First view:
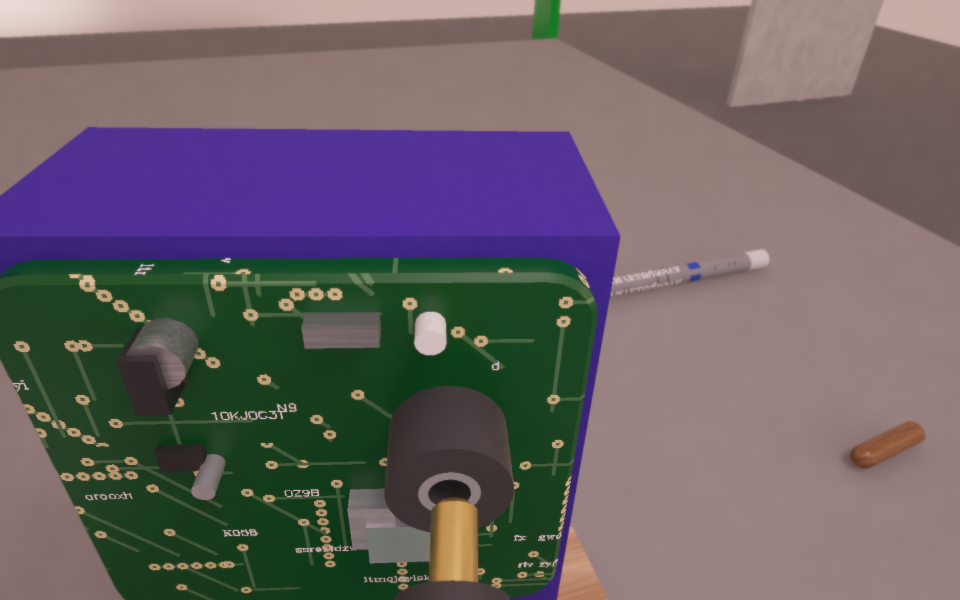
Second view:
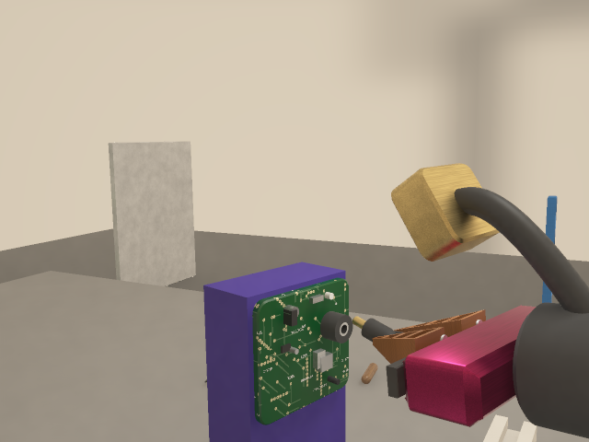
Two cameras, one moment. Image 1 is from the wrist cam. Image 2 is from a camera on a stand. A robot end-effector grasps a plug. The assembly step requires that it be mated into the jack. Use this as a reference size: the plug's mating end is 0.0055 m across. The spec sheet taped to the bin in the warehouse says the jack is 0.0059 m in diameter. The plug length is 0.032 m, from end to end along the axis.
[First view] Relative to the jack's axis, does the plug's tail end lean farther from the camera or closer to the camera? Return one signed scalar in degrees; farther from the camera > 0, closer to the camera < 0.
+12
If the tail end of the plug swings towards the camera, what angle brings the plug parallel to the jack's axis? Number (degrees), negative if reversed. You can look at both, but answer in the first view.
+12
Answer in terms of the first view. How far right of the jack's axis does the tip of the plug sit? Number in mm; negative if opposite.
+0.6
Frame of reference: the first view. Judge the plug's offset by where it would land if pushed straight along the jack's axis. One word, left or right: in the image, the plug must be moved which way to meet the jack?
left
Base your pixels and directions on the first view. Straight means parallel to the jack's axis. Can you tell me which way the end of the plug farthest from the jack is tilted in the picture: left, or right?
Left
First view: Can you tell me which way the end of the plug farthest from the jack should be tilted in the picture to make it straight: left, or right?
Right
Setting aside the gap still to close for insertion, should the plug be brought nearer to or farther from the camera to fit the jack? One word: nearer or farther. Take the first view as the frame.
farther
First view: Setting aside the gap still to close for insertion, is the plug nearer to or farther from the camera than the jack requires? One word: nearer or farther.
nearer
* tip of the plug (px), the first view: [454, 504]
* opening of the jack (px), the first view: [449, 493]
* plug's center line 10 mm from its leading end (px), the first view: [452, 591]
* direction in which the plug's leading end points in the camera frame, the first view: [-0.01, -0.73, 0.68]
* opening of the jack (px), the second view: [344, 329]
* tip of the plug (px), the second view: [354, 319]
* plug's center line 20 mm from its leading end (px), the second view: [379, 334]
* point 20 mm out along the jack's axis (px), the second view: [370, 336]
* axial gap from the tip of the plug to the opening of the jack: 8.0 mm
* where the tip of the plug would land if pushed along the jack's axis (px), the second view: [344, 316]
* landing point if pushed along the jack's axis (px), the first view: [453, 454]
